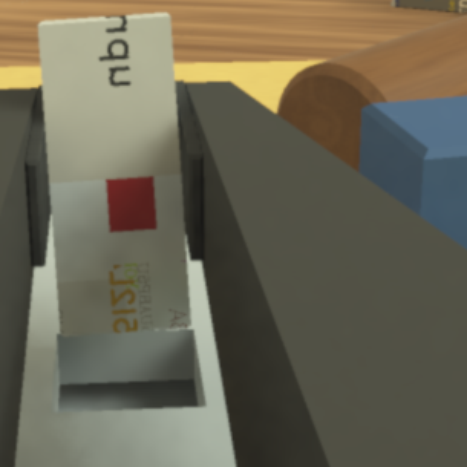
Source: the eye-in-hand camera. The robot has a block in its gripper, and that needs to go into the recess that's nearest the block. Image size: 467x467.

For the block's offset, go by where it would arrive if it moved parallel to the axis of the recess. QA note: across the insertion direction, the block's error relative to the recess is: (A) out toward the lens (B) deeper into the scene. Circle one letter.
A
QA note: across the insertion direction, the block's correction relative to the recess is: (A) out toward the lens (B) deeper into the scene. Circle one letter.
B
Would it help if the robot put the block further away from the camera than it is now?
Yes
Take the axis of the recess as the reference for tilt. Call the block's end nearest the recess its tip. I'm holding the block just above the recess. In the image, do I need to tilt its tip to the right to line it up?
No
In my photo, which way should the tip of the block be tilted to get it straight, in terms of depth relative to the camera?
Away from the camera
